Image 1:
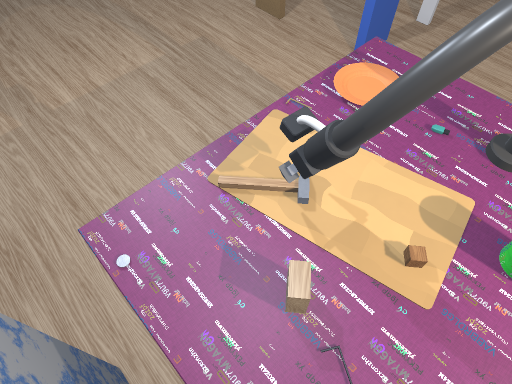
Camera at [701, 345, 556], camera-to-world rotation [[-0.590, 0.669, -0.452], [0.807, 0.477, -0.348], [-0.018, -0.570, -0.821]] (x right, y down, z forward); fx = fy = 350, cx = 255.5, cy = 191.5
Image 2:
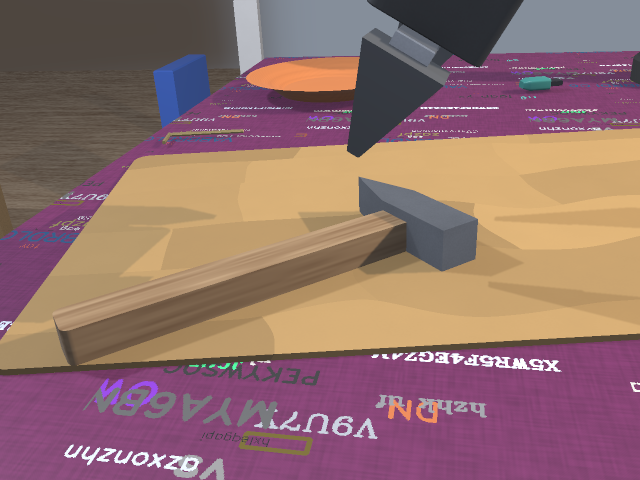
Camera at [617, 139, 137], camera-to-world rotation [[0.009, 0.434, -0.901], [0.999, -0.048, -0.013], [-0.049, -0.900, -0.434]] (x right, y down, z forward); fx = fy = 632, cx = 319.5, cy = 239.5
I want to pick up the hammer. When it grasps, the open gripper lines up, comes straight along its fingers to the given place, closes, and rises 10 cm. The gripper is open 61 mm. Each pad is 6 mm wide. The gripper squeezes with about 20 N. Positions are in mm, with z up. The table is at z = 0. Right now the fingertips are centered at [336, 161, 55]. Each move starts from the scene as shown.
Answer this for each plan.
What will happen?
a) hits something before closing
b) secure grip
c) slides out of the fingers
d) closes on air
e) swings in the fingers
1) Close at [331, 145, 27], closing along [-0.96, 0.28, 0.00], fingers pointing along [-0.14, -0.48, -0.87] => d
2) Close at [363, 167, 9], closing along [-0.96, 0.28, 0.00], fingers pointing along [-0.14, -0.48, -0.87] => a
